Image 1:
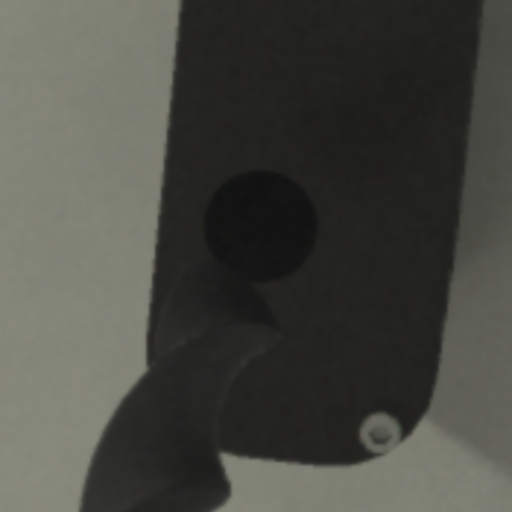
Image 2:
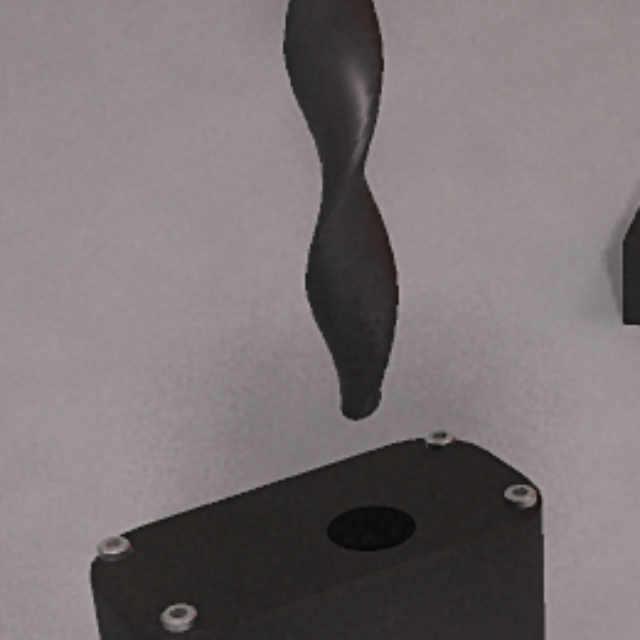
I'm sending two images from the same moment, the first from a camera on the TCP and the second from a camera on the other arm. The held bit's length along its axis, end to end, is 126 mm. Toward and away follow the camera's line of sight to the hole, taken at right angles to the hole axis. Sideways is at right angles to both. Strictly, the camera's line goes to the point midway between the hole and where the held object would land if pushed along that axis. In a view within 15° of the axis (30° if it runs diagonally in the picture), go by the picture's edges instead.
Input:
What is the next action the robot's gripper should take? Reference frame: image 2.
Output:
It's lined up and straight, so slide it straight in.
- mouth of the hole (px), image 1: (260, 226)
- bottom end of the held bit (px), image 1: (230, 301)
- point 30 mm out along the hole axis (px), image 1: (212, 348)
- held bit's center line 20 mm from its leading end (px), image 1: (193, 394)
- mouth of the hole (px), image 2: (371, 528)
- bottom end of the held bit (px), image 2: (360, 400)
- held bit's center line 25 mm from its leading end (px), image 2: (346, 222)
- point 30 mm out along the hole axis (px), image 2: (356, 330)
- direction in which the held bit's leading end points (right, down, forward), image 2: [0.06, 0.86, 0.50]
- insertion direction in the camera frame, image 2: [0.06, 0.86, 0.50]
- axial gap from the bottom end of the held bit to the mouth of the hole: 20 mm
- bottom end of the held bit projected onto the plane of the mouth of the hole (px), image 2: (370, 528)
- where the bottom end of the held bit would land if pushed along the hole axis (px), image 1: (260, 225)
